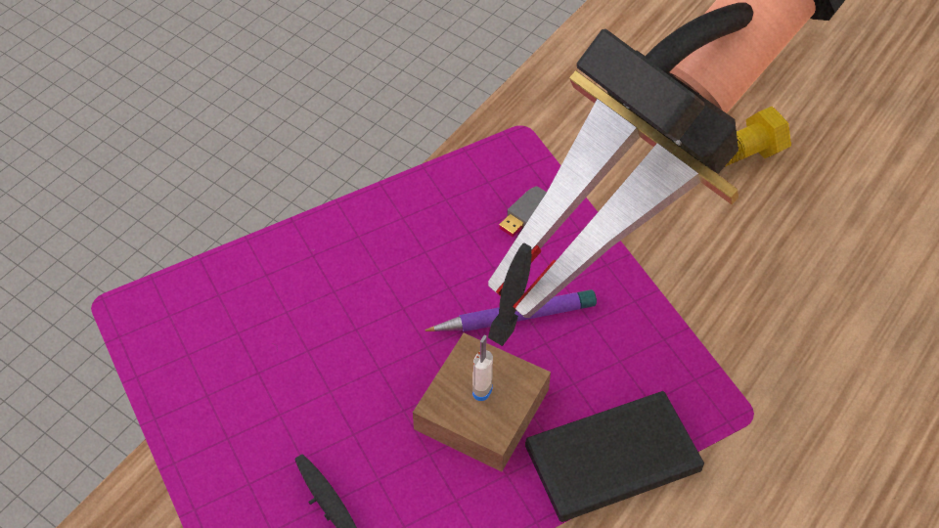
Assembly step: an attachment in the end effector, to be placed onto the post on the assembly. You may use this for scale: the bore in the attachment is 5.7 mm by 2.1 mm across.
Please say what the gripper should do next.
Tilt the attachment's back end 8° to the left, pivoting on its leading end. Turn it 4° anticlockwise, as seen from its back end. Move the attachment 9.5 mm to the left and 2.6 mm toward the viewer. Then push it straight on.
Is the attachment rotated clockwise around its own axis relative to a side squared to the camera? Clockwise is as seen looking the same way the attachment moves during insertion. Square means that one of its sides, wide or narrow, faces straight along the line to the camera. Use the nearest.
Yes
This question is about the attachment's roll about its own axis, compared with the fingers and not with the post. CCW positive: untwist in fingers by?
-13°
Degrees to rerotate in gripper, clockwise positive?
+13°
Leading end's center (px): x=500, y=334
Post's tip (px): x=483, y=338
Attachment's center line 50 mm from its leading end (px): x=516, y=280
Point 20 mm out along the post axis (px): x=483, y=318
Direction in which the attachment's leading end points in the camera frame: [-0.13, 0.61, 0.78]
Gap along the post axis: 1.1 mm
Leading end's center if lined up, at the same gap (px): x=483, y=337
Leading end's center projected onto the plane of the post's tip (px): x=500, y=335
